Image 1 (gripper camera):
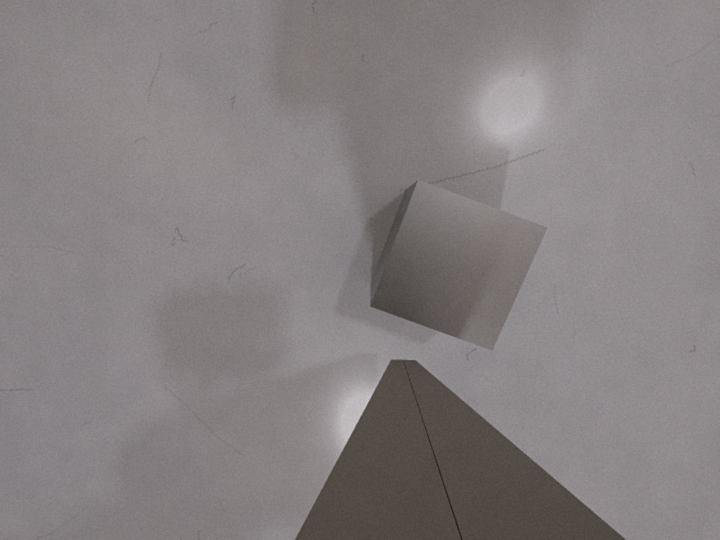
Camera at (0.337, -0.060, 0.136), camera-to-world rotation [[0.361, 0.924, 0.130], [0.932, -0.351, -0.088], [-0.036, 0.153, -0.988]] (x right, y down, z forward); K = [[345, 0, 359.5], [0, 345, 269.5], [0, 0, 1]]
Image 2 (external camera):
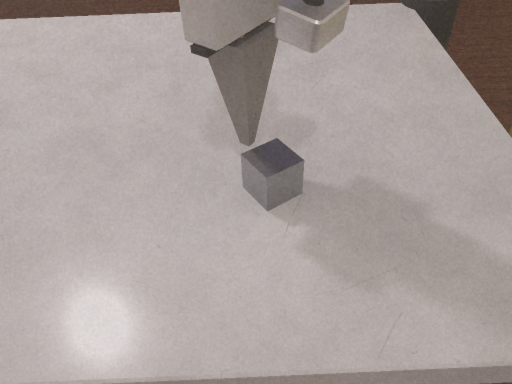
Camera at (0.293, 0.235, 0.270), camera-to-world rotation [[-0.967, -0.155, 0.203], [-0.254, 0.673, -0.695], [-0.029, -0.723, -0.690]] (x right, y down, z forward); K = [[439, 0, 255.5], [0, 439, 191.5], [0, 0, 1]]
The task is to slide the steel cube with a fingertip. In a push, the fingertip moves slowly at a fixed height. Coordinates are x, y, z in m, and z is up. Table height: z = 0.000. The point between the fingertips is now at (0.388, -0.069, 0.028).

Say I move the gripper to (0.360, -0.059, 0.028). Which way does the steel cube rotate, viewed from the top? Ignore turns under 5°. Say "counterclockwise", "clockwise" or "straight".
clockwise
